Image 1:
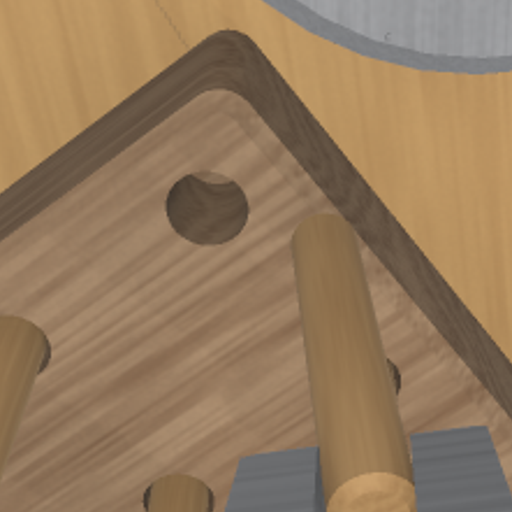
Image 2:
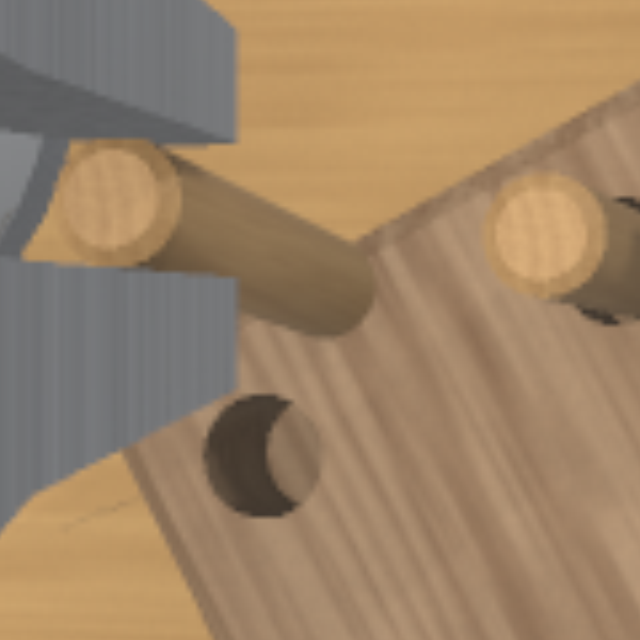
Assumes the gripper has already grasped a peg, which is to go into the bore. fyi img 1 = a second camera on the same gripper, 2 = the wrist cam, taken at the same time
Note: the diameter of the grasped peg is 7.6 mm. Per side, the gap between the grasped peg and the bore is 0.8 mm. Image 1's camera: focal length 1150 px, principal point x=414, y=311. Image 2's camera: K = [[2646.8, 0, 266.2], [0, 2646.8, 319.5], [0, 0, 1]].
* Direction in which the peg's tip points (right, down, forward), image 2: [0.27, 0.09, 0.96]
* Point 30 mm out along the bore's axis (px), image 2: x=130, y=464
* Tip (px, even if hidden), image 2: x=328, y=288
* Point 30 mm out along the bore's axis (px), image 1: x=186, y=352
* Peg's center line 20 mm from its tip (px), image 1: x=340, y=329
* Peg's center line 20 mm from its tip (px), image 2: x=253, y=257
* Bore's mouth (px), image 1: x=207, y=209
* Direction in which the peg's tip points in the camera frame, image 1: [-0.15, -0.50, 0.85]
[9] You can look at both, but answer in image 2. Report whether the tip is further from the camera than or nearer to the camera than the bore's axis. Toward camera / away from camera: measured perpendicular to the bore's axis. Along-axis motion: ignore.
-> Nearer
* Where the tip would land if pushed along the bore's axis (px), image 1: x=323, y=234
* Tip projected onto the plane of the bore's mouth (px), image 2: x=332, y=289
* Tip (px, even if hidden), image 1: x=323, y=239
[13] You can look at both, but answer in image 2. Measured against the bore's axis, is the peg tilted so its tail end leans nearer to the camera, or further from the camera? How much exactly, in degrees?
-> 0 deg
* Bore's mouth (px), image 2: x=263, y=456
